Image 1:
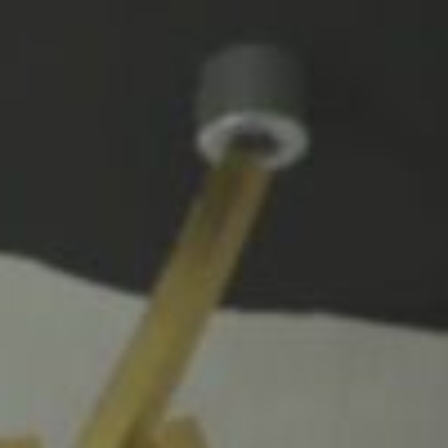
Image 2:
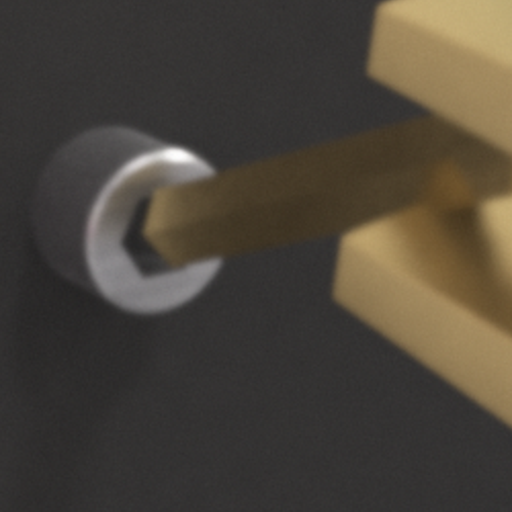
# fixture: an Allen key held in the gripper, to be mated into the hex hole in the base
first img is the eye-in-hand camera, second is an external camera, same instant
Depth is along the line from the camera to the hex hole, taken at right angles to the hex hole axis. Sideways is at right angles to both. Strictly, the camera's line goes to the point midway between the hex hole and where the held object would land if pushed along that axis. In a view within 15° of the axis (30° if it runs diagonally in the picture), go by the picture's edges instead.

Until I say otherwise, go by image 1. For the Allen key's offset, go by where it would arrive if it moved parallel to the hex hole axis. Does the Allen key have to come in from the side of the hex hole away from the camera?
No
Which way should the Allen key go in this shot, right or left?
It should go right.
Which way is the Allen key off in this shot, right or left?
It's off to the left.
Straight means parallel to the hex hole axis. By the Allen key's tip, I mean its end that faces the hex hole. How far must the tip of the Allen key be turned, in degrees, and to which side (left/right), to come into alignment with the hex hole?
19.0 degrees, left
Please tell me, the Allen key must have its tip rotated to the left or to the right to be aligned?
To the left.
